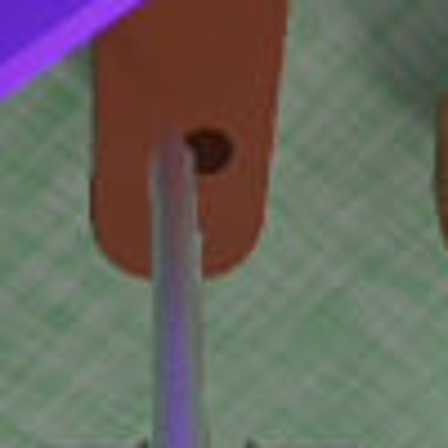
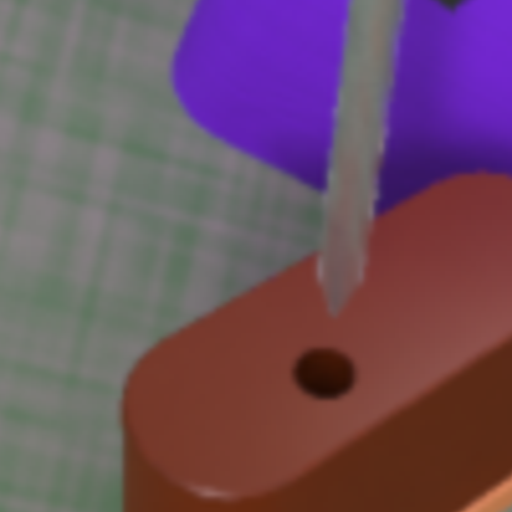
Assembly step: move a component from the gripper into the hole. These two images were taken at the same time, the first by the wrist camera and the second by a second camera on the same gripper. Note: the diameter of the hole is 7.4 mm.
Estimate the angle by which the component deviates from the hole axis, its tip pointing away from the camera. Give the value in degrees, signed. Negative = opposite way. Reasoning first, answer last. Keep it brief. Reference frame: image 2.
Tip at [334, 314]
30 mm back along its center line: [358, 137]
If it were straight, that would be at [358, 137]
The difference has a component of 0.0 px farther from the camera
At about 7.02 px/mm, that's 0.0 / 7.02 = 0.0 mm
Its rear end leans asin(0.0 / 30) = 0° that way
=> 0

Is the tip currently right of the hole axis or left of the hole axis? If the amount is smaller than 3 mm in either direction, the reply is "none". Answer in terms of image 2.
none

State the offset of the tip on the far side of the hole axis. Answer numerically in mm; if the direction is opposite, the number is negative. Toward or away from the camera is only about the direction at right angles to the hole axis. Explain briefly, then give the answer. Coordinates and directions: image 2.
Image 2: tip at [334, 314], hole at [324, 373]
Image 1: tip at [171, 126], hole at [205, 151]
Let g be the gap along the axis, d the offset away from image 2's camera, and s the offset to the right in image 2
s ≈ 0.2 mm
In image 2 it looks 6.9 mm out along the axis: 0.59 g + 0.81 d = 6.9
In image 1 it looks -3.6 mm out along the axis: 0.55 g - 0.67 d - 0.51 s = -3.6
Solving: g = 2.1 mm, d = 7.0 mm
=> 7.0
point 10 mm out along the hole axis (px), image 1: [208, 195]
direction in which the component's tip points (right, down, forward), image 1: [-0.03, -0.57, 0.82]
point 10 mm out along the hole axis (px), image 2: [332, 320]
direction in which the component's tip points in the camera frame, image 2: [-0.12, 0.61, 0.78]
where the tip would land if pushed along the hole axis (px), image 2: [332, 325]
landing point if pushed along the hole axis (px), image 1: [171, 117]
